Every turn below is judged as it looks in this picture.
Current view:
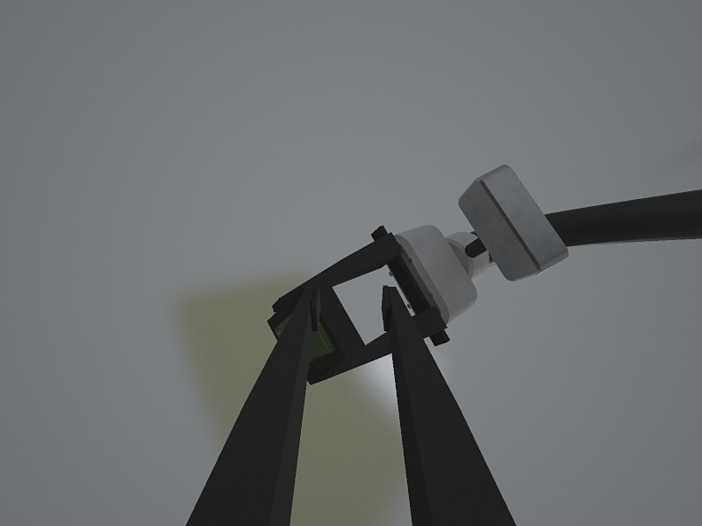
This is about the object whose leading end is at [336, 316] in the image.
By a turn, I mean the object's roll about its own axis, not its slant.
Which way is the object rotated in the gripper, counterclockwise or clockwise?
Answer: Counterclockwise
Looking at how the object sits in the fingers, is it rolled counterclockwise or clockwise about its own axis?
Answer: Counterclockwise
